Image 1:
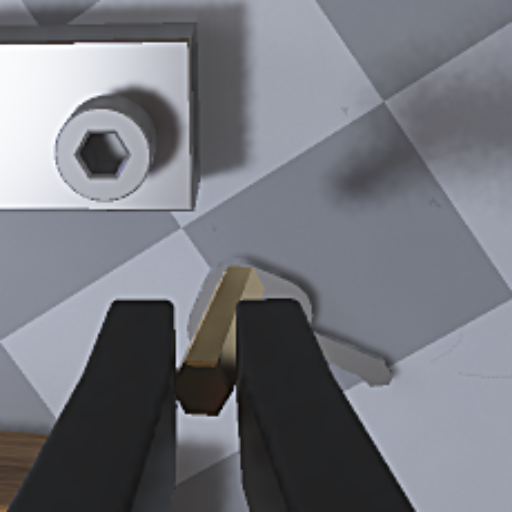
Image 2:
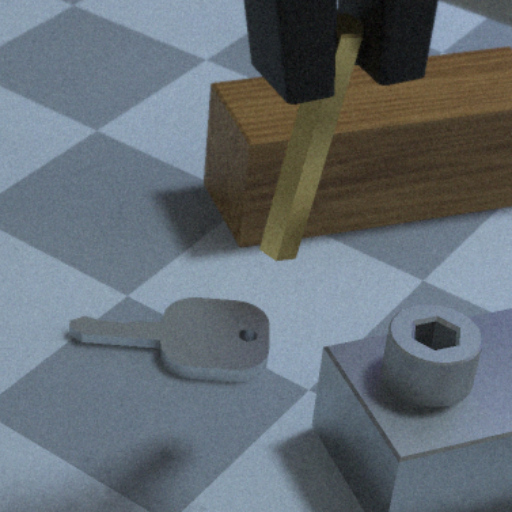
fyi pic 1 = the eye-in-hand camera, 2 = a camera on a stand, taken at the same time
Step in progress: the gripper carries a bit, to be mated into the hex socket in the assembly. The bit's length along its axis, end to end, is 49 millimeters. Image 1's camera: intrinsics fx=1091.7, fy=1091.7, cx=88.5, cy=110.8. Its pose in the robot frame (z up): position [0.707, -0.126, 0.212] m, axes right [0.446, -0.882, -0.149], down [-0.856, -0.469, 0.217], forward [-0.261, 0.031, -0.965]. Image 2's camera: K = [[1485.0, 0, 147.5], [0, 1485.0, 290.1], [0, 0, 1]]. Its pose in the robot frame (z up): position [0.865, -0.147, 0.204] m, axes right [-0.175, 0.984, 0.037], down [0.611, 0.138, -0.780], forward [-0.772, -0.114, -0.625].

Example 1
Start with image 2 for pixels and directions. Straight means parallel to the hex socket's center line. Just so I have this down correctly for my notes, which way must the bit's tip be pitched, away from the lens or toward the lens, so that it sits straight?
Toward
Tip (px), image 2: (278, 249)
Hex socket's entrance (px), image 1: (102, 155)

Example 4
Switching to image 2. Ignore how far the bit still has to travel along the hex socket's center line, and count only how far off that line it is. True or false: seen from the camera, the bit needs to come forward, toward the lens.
True

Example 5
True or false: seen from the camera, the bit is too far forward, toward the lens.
False
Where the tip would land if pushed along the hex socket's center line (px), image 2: (273, 290)
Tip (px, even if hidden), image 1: (240, 286)
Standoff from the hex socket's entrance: 10 mm
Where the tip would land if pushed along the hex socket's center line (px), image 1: (241, 265)
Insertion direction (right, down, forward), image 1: [0.15, -0.22, 0.96]
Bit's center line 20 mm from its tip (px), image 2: (303, 164)
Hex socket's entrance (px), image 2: (435, 332)
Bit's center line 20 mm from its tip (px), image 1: (227, 320)

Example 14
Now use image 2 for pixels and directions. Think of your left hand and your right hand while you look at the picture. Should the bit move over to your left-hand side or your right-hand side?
It should move over to the right-hand side.

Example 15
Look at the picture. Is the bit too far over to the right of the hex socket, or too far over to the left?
left

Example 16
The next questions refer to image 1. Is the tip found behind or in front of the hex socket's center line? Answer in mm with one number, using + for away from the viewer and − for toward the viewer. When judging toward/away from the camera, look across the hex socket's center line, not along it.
+13

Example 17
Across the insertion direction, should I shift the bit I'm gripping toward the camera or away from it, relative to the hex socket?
I should shift it toward the camera.

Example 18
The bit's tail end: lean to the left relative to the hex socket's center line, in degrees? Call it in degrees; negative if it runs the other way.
+6.2

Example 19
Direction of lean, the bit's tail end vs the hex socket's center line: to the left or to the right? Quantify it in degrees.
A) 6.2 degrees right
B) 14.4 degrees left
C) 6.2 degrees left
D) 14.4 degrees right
C
